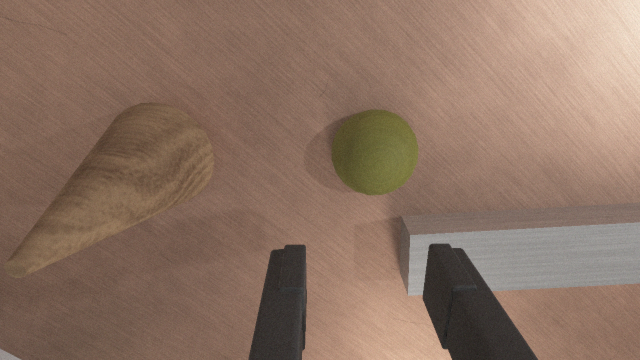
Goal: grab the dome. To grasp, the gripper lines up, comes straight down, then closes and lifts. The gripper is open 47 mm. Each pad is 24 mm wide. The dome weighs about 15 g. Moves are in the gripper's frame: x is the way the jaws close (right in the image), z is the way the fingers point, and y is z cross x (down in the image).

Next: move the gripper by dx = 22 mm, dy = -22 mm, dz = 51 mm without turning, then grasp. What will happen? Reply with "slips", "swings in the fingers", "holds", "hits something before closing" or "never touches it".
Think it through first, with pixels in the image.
Open fingertips: (351, 174) and (444, 174)
Their height above the table: 14 mm
Way in: a finger hits the dome at (351, 168).
Answer: hits something before closing
